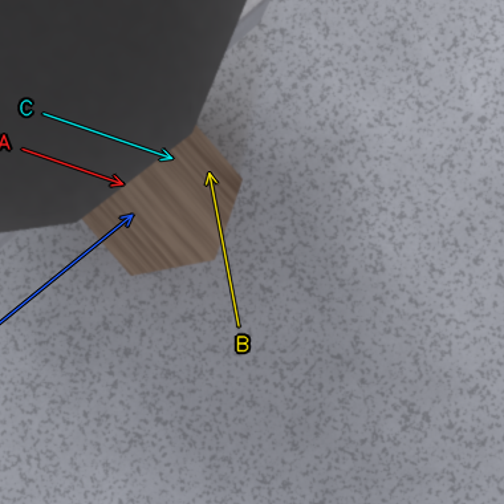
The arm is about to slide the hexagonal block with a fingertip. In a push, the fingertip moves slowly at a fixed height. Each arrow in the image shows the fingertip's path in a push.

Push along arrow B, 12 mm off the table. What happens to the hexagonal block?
It slides, and turns counterclockwise by about 40° (seen from above).

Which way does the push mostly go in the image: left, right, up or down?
up

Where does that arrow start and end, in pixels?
From [238, 326] to [209, 173]
